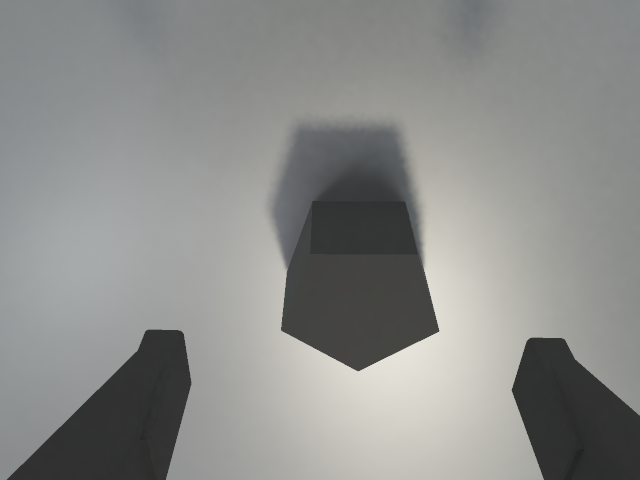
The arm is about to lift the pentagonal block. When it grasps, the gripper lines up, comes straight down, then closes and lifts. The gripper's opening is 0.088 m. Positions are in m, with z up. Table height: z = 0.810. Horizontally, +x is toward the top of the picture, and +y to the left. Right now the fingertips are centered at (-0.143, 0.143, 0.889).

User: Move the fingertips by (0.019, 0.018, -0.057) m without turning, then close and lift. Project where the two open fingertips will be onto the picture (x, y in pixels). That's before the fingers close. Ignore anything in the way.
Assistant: (161, 193) and (425, 198)

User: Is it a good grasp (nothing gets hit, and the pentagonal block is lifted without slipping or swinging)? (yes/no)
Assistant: no

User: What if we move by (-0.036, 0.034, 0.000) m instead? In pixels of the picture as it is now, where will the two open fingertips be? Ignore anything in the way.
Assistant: (91, 442) and (381, 448)

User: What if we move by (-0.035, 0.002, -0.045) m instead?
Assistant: (220, 336) and (458, 341)

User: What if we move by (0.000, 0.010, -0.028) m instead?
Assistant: (174, 291) and (458, 297)
